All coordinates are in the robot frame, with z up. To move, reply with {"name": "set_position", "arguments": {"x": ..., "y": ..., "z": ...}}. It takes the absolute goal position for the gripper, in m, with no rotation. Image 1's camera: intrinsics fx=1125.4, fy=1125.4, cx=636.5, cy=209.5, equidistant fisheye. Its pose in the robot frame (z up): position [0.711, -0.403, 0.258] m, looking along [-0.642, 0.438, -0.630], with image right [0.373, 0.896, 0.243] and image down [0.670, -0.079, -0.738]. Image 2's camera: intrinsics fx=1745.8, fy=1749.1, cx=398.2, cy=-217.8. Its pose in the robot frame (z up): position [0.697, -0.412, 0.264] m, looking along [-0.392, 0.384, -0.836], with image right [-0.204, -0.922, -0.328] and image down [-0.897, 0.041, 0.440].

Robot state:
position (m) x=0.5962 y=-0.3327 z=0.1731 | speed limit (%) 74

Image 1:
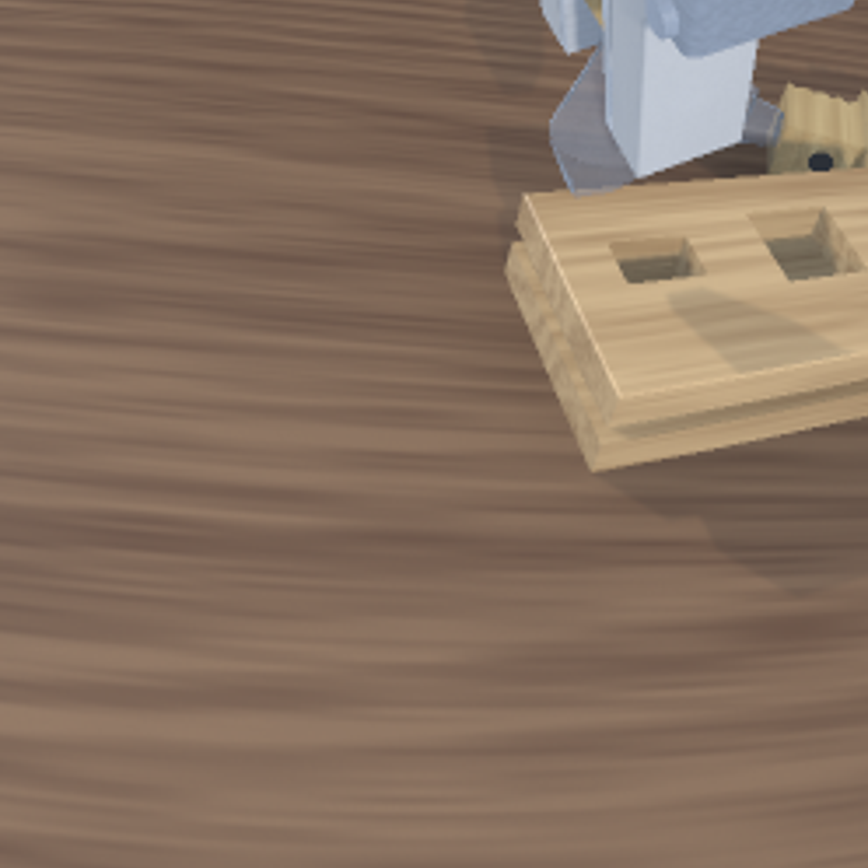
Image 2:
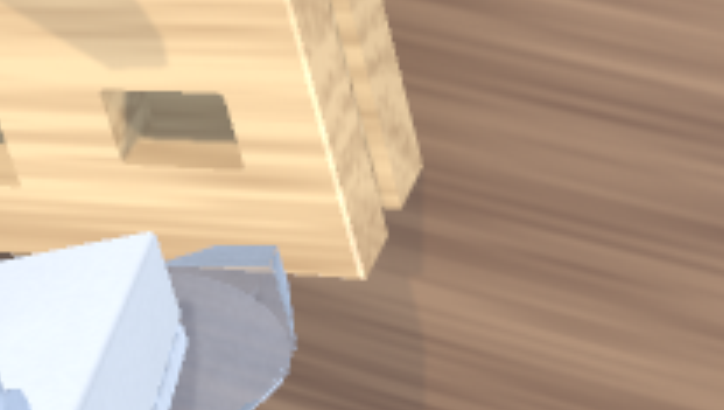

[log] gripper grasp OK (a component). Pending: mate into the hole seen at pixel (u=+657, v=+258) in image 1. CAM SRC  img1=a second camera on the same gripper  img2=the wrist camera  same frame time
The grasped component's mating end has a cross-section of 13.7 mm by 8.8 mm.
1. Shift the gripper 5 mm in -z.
{"name": "set_position", "arguments": {"x": 0.5962, "y": -0.3327, "z": 0.1681}}
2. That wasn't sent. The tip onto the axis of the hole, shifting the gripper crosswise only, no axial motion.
{"name": "set_position", "arguments": {"x": 0.6035, "y": -0.3208, "z": 0.1731}}
